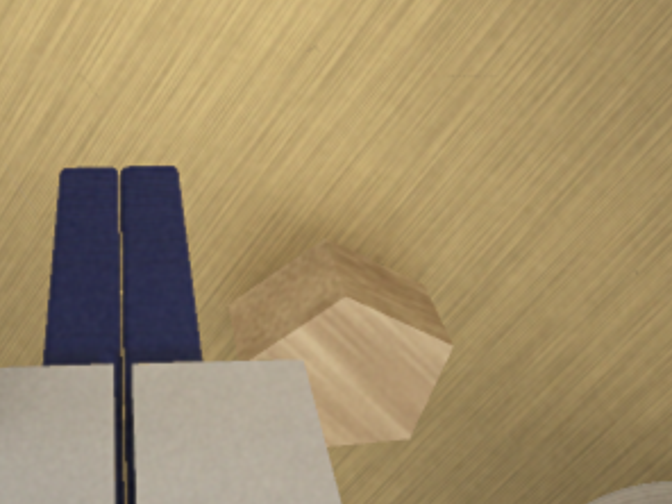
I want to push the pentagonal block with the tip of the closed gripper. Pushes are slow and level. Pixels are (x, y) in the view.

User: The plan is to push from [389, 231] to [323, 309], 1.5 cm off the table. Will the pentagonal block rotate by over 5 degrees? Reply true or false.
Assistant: true
